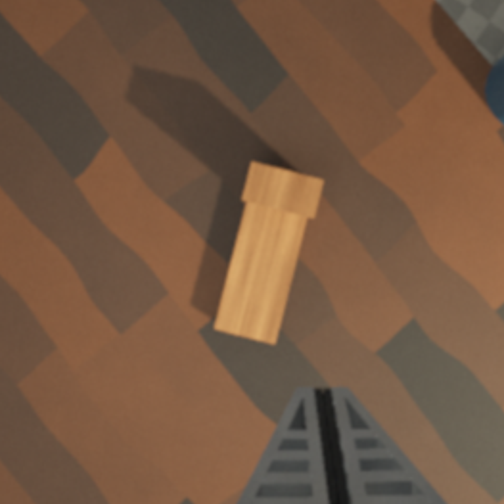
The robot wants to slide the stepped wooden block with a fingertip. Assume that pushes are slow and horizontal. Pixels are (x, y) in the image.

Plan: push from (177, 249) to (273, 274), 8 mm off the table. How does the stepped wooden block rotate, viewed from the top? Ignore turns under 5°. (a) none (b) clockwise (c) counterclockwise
c
